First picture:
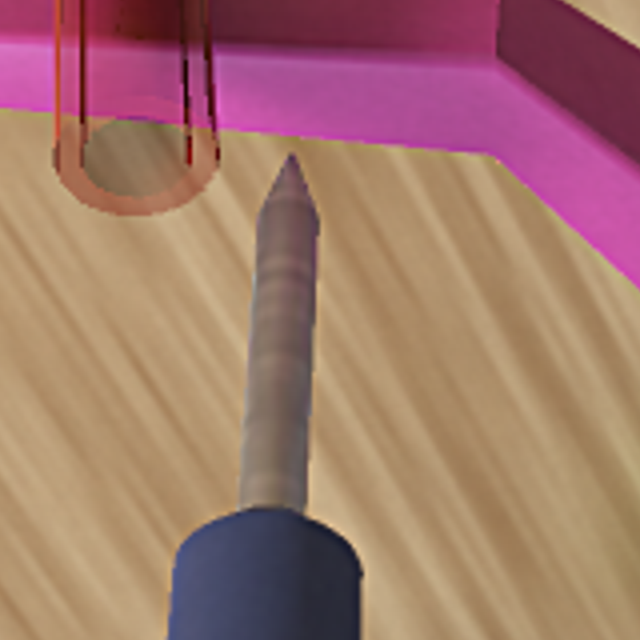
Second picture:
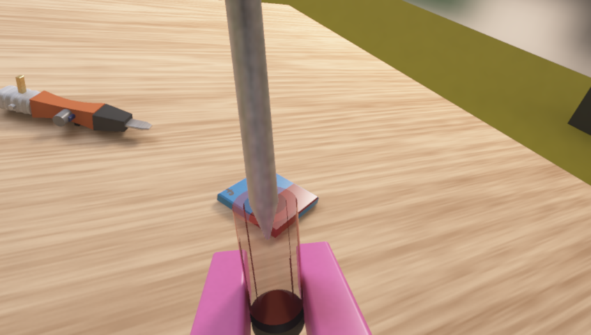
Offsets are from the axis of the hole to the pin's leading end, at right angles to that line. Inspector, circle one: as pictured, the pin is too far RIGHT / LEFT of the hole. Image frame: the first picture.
Right

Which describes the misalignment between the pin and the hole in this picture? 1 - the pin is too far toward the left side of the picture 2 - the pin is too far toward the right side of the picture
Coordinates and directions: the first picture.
2

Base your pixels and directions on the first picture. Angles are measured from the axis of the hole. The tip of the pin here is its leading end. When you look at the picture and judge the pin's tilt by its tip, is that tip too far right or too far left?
The tip is too far right.
